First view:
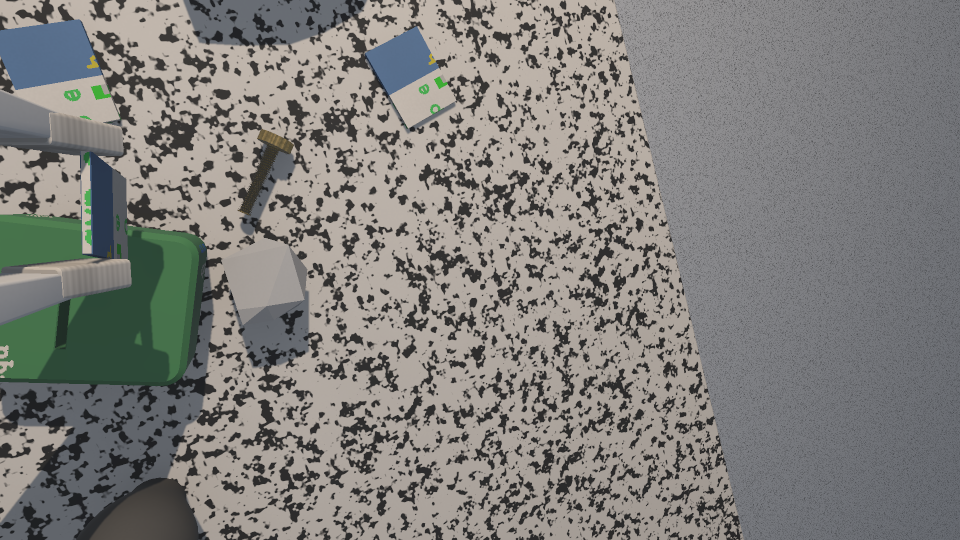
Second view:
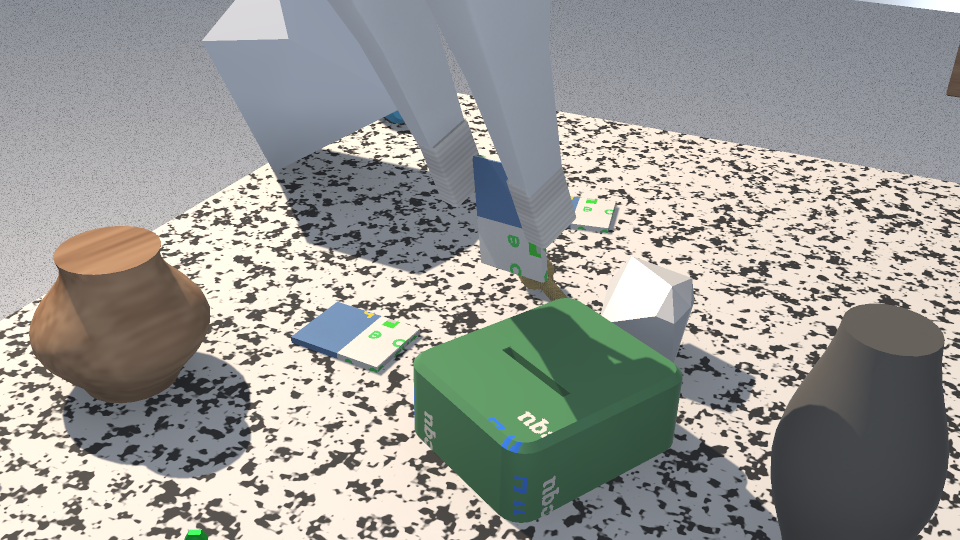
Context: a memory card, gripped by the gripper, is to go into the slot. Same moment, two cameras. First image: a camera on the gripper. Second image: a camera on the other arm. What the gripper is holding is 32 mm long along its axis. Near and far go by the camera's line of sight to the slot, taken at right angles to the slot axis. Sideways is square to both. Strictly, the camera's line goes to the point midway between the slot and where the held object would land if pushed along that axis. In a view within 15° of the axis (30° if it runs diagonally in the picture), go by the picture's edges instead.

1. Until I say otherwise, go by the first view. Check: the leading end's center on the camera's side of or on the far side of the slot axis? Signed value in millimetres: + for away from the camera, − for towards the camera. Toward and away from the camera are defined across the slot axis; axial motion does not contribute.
-26.3

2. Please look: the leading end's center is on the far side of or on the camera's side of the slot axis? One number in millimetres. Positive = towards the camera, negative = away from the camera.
+26.3

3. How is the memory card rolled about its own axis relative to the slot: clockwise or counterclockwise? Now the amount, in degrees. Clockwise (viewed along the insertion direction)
Counterclockwise, 8°

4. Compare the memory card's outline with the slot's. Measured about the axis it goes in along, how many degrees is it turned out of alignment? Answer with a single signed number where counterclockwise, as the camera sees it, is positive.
+8 degrees

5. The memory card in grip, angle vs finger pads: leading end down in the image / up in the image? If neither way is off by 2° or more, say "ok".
Down

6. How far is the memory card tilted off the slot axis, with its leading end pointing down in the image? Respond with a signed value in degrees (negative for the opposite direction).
+8
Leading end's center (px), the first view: [123, 220]
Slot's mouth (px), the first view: [63, 308]
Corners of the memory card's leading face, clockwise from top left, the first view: [117, 178], [126, 179], [128, 262], [119, 262]
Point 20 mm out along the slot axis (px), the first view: [35, 322]
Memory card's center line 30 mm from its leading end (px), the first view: [89, 203]
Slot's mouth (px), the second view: [535, 370]
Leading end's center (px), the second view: [513, 271]
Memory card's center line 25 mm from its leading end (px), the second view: [507, 186]
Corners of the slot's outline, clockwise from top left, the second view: [503, 349], [510, 346], [570, 392], [563, 396]
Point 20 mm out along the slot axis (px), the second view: [539, 304]
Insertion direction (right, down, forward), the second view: [-0.02, 0.87, 0.50]
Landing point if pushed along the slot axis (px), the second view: [512, 304]
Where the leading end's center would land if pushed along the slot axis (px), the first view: [132, 219]

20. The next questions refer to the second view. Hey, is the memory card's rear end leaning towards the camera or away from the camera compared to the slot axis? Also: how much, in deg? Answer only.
Away, 6°
